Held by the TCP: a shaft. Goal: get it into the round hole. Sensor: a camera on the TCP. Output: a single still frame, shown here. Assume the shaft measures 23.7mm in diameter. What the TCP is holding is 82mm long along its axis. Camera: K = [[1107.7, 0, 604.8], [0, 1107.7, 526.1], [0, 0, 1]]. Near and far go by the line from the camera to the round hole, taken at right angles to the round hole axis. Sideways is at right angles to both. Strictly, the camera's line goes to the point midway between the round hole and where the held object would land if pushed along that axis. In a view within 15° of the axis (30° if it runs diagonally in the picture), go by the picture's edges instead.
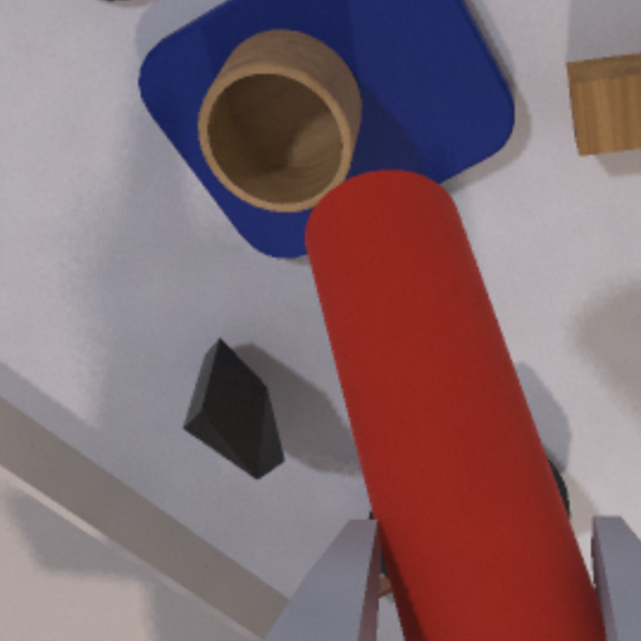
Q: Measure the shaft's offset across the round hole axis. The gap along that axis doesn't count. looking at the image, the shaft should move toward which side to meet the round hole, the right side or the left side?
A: the left side
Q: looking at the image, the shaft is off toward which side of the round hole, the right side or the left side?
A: the right side
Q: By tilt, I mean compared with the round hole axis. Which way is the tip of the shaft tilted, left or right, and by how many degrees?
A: Left, 19 degrees
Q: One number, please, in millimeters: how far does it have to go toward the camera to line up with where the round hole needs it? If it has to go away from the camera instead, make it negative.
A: -10.9 mm
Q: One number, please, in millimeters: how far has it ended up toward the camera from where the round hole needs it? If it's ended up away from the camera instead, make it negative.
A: +10.9 mm
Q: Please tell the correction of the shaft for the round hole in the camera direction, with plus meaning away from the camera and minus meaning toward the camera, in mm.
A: +10.9 mm
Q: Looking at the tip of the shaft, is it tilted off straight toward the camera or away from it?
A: Toward
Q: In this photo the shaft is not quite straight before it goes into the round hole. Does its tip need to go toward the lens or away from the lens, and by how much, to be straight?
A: Away from the lens, 13°
